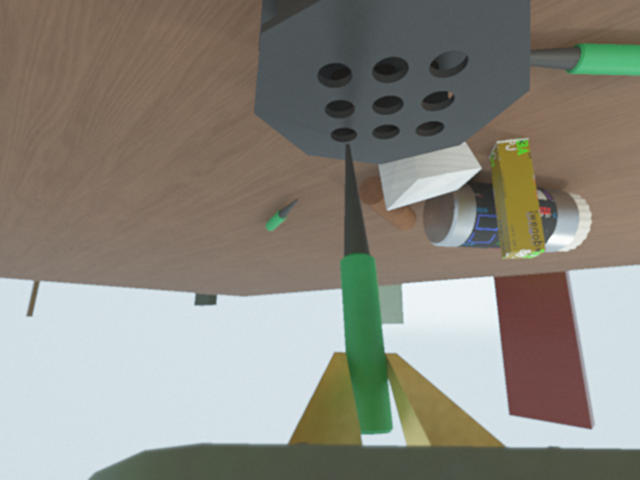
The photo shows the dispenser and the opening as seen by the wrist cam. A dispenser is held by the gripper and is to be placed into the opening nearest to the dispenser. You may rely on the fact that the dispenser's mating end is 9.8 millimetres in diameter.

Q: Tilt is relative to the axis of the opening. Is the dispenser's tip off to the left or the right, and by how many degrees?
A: The left, 3.3°

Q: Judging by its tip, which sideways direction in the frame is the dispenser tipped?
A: Left

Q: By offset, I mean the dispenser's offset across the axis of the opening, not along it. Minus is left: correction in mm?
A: -1.6 mm

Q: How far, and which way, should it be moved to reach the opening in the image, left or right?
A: 1.6 mm left

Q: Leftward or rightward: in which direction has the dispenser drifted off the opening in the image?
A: Rightward

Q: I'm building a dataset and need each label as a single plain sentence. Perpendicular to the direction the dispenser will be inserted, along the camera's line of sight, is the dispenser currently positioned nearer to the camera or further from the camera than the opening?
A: It is positioned further from the camera.

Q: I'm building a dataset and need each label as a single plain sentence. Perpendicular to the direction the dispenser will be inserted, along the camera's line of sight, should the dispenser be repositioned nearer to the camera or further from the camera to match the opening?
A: It should be repositioned nearer to the camera.

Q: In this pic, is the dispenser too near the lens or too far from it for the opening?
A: Too far

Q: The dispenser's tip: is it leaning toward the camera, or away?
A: away

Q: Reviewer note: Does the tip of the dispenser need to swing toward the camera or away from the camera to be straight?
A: The tip needs to swing 10.9° toward the camera.
